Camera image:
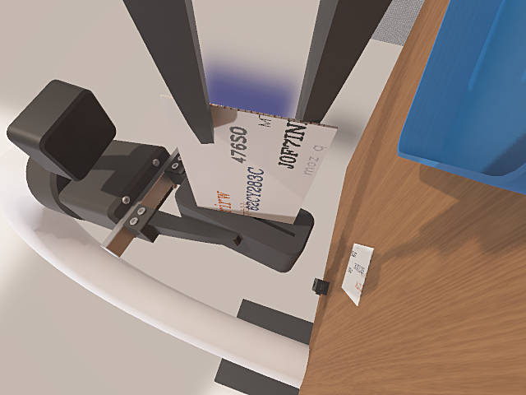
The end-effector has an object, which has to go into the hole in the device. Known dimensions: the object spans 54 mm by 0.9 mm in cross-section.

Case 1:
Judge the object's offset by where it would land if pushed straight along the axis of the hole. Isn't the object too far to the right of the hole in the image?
No
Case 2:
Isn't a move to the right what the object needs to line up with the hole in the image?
Yes
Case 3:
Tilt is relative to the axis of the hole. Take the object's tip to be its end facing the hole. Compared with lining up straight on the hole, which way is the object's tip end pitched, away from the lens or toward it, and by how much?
Away from the lens, 4.1°
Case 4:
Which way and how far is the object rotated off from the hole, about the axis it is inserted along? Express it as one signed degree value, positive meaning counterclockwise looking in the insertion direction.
+15.1°
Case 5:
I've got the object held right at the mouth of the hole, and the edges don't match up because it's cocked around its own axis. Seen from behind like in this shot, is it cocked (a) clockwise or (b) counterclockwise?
b
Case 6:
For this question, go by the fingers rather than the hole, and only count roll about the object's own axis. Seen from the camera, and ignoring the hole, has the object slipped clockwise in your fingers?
Yes
